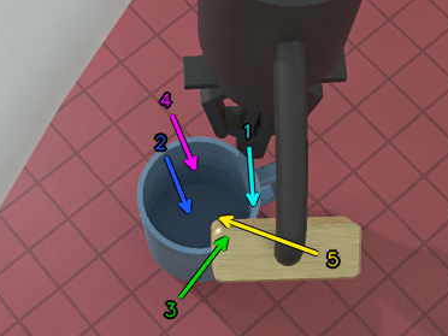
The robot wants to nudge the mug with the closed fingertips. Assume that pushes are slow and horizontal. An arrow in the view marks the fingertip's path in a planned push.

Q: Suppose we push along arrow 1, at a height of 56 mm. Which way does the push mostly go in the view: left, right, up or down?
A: down

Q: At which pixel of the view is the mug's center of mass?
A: (206, 213)

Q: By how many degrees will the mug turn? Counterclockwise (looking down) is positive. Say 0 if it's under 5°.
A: -30
